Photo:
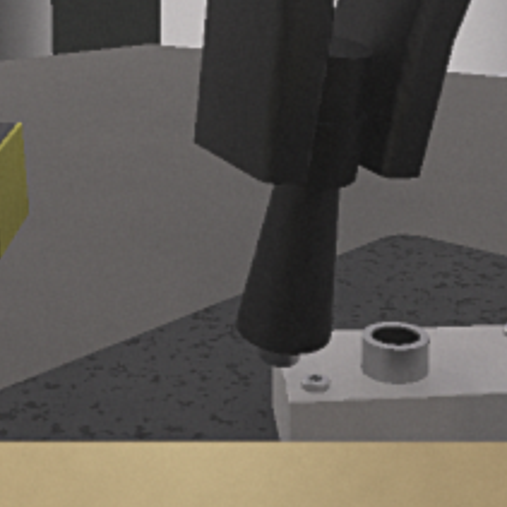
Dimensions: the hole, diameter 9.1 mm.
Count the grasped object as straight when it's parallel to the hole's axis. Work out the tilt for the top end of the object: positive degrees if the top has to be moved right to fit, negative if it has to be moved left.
-8°

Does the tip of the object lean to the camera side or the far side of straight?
It leans to the far side, by 8°.

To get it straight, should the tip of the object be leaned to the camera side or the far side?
Lean it 8° to the camera side.

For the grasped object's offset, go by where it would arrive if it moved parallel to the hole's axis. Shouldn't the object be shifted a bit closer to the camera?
No

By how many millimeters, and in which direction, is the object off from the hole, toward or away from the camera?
13.3 mm toward the camera

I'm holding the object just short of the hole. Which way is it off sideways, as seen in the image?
Left.
